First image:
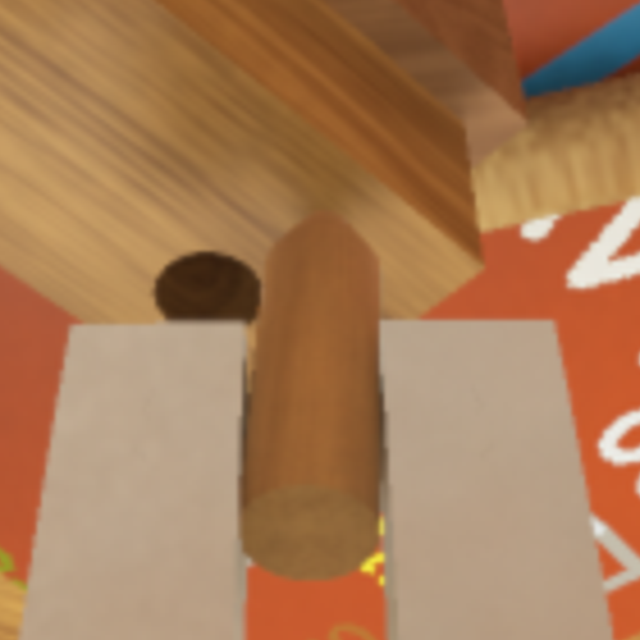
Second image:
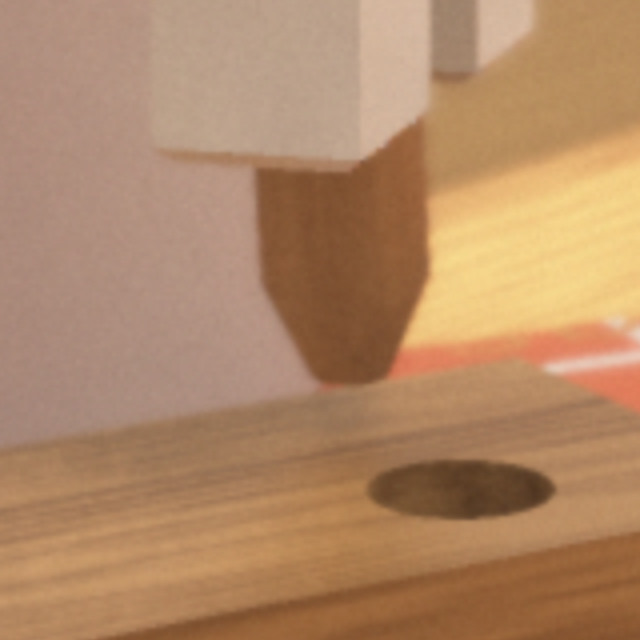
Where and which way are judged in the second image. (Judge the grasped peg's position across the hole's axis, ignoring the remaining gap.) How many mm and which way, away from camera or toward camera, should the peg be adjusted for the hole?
13 mm toward the camera.
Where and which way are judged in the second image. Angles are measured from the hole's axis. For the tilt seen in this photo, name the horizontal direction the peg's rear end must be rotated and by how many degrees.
Right, 2°
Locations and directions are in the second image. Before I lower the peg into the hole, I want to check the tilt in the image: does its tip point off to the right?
Yes
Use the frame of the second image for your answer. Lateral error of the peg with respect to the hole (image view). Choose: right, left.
Left
